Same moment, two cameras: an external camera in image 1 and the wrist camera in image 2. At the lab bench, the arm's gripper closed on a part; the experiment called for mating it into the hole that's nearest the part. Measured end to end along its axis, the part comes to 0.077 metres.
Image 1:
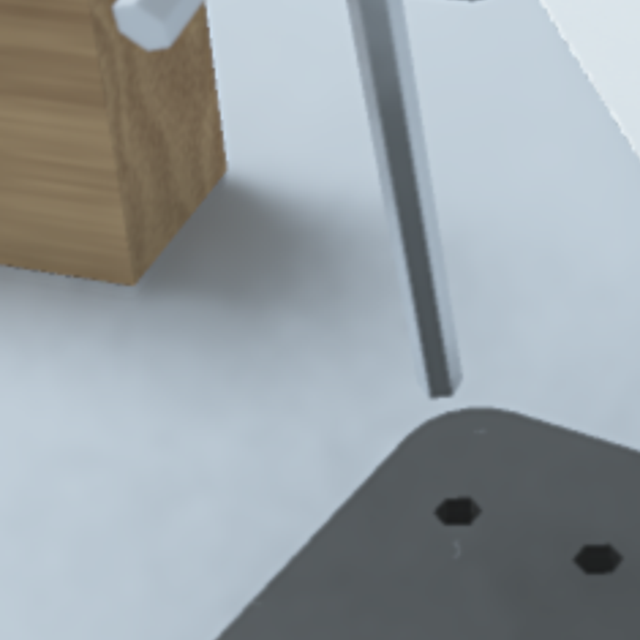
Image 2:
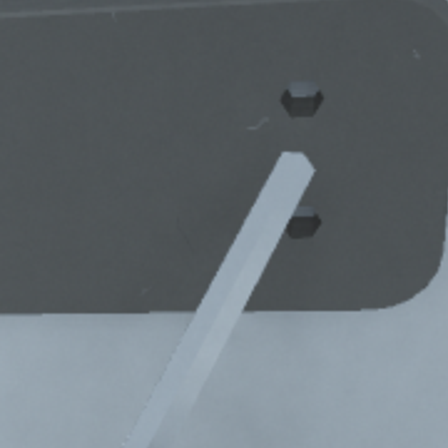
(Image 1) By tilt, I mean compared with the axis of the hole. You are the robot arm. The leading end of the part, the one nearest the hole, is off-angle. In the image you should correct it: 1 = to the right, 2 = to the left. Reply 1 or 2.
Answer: 2
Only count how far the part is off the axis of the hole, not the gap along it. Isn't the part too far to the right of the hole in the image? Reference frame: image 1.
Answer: No
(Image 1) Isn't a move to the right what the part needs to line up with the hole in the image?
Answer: Yes
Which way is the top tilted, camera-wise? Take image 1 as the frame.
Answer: Toward the camera.
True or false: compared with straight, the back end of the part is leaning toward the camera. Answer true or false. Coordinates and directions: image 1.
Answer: true
